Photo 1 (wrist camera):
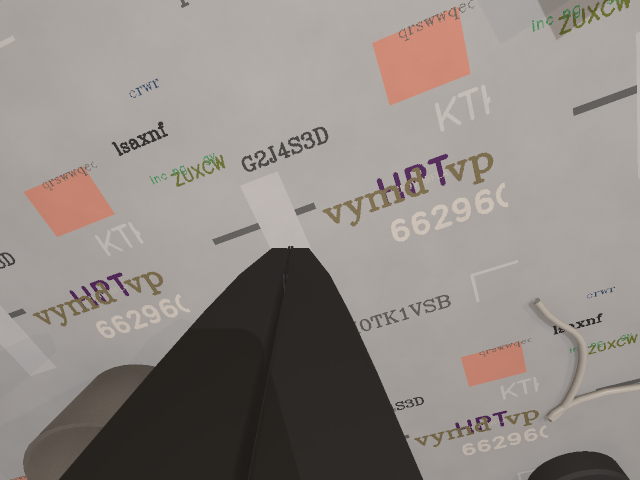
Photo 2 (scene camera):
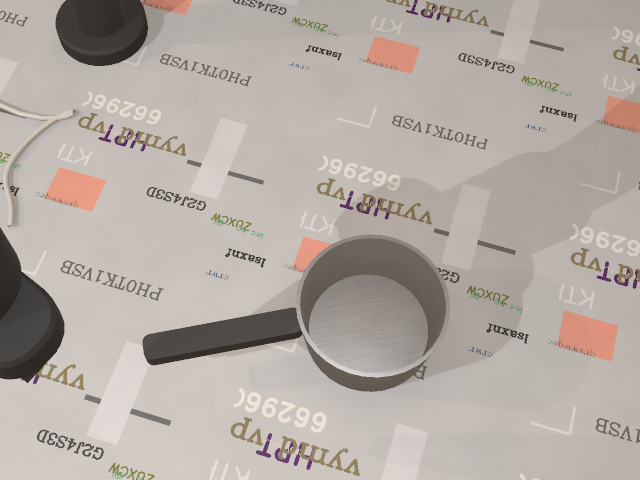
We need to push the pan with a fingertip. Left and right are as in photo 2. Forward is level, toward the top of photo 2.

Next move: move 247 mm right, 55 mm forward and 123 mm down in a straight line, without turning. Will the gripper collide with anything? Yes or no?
Yes
